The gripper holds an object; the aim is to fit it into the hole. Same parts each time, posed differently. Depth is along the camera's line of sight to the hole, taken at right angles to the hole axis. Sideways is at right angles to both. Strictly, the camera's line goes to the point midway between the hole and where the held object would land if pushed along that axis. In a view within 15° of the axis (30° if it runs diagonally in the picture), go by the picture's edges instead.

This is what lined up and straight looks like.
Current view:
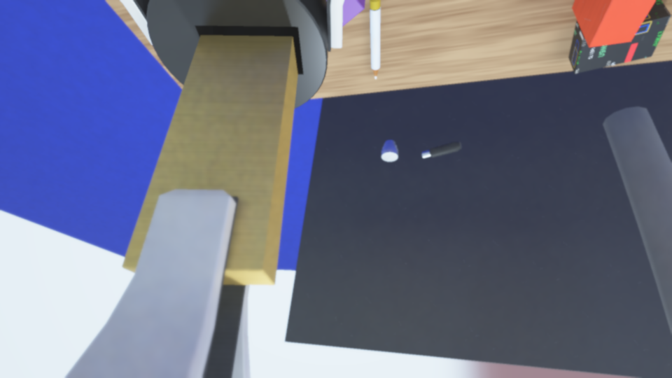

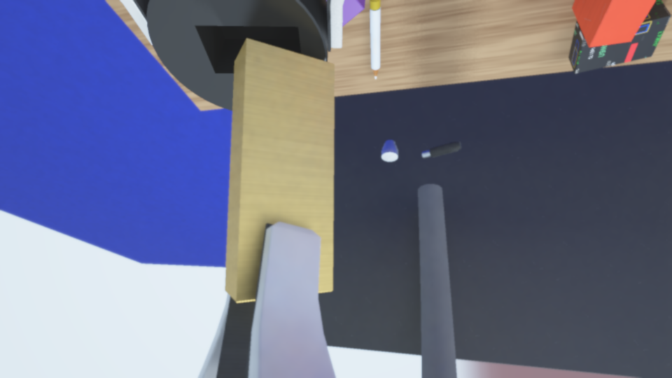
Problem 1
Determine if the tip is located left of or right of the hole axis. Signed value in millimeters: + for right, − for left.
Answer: 10.2

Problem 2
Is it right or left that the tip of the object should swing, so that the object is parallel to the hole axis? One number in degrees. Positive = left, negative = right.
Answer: -8

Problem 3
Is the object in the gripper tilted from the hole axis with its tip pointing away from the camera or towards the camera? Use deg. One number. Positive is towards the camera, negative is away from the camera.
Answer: 21

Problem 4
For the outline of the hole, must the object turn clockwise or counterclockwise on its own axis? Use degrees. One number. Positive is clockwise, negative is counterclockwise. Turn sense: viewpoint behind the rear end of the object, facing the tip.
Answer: -30
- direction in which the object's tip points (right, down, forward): [0.01, -0.99, 0.10]

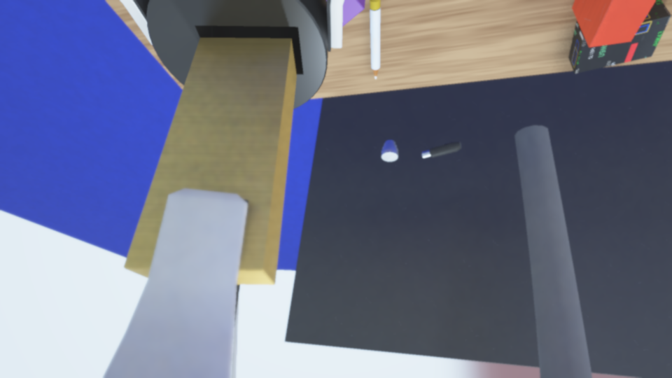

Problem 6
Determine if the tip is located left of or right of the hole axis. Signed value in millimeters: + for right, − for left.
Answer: -0.1

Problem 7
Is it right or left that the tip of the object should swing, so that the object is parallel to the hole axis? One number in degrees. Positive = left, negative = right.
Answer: 0

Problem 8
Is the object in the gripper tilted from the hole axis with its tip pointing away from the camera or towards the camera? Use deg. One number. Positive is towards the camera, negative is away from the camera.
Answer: 0

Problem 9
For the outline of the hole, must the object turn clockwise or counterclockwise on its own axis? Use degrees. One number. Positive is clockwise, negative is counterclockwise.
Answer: 0
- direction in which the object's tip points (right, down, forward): [0.01, -0.88, 0.47]

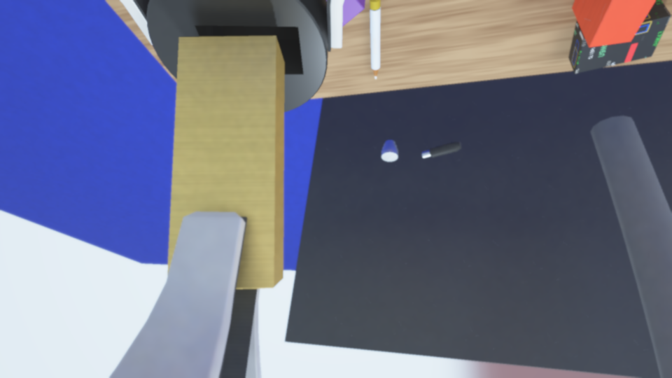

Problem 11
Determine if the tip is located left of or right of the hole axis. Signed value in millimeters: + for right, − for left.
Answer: -5.2

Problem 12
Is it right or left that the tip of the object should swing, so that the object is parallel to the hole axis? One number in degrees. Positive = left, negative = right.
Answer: -10

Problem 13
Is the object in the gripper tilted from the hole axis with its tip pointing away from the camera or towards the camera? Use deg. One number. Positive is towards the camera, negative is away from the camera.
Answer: 18

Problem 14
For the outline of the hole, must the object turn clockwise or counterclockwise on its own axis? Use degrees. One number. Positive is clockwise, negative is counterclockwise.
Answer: 0
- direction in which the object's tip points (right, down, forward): [-0.02, -0.99, 0.12]

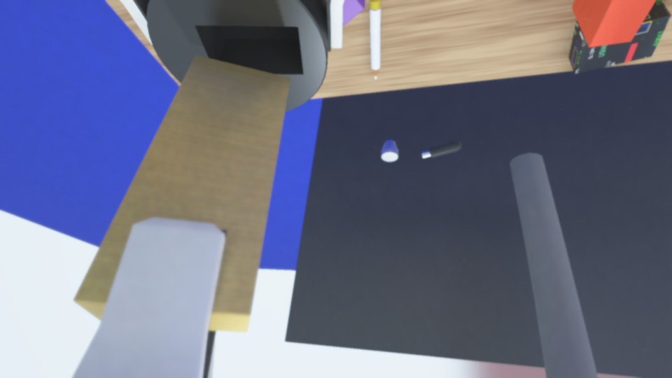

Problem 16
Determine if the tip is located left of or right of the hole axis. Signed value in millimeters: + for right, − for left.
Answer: -0.6

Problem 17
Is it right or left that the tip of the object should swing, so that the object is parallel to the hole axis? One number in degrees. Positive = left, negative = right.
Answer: 3

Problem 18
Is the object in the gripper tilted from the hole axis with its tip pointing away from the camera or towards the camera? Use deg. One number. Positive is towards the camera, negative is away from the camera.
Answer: -7

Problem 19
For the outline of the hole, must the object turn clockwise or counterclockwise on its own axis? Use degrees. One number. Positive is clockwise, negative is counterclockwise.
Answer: -15
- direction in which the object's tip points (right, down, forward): [0.02, -0.81, 0.59]

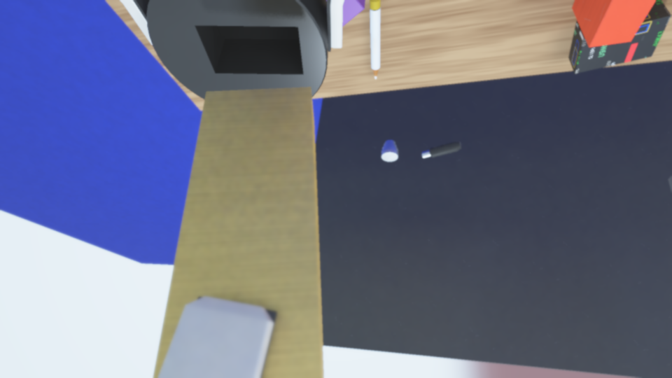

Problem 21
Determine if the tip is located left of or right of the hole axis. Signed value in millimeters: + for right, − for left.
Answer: 6.3

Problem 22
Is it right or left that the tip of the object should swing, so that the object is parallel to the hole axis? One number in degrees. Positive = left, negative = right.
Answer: -4

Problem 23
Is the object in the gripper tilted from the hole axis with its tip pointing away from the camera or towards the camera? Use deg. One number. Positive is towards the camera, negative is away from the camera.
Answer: -2

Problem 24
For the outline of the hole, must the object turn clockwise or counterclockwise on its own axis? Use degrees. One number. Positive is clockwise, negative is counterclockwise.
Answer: 0
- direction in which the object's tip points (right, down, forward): [-0.06, -0.88, 0.48]

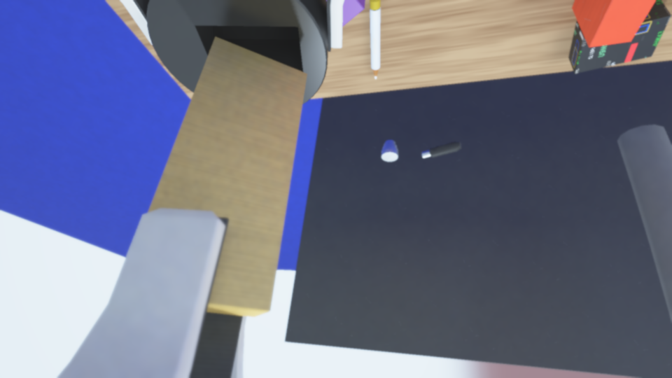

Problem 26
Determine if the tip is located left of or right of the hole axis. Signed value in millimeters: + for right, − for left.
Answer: 2.8

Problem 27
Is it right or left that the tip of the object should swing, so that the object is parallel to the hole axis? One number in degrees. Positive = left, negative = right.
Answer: 3

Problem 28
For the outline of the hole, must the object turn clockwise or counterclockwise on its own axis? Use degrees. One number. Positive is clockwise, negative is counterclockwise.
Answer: -25
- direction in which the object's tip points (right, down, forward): [0.07, -0.88, 0.47]

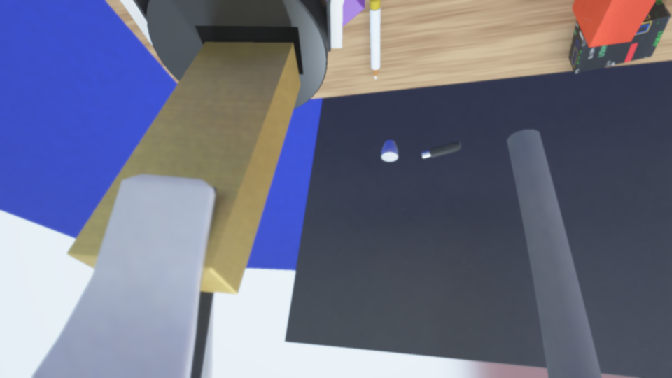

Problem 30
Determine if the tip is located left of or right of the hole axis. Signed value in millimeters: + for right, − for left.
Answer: 1.3

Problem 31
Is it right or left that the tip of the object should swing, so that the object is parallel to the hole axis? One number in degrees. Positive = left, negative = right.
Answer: 8

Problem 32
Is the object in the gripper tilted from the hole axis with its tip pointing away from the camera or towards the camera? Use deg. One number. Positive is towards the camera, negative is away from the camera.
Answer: -4

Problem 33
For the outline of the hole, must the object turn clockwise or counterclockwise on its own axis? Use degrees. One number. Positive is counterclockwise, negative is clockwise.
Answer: -4
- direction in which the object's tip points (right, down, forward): [0.12, -0.81, 0.57]
